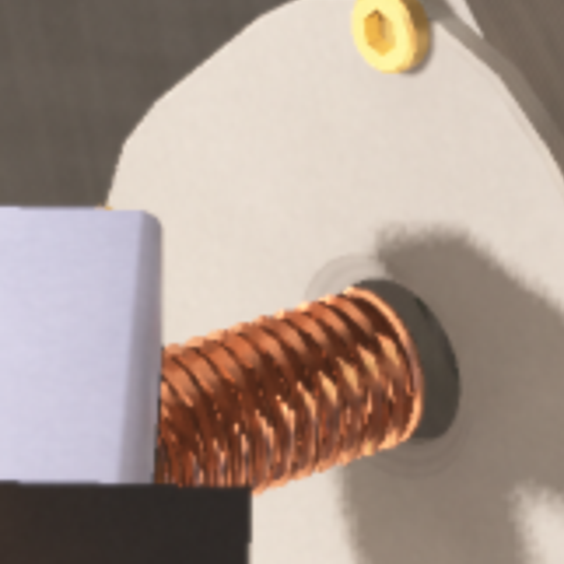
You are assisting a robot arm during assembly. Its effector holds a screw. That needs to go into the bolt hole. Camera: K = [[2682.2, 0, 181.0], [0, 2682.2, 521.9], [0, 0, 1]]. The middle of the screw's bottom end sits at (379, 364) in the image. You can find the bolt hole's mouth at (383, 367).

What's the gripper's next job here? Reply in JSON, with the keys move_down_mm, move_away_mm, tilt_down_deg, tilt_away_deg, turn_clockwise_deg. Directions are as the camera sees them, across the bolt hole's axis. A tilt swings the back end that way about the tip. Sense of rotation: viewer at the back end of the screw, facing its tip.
{"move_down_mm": 0.3, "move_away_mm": 0.8, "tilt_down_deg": 6, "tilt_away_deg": -7, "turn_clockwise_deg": 0}
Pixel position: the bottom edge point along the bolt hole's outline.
(421, 447)
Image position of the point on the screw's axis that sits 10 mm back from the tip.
(241, 411)
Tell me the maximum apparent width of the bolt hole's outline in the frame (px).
176
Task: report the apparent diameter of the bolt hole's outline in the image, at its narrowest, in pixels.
114
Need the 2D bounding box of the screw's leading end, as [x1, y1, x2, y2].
[332, 287, 428, 441]
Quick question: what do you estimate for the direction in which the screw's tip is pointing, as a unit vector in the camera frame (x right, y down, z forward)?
[0.84, -0.30, 0.46]
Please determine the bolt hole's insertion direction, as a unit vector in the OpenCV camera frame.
[0.73, -0.37, 0.57]
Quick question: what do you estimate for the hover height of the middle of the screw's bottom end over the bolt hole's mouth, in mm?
0.9
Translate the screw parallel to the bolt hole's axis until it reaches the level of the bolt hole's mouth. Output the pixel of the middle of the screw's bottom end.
(389, 359)
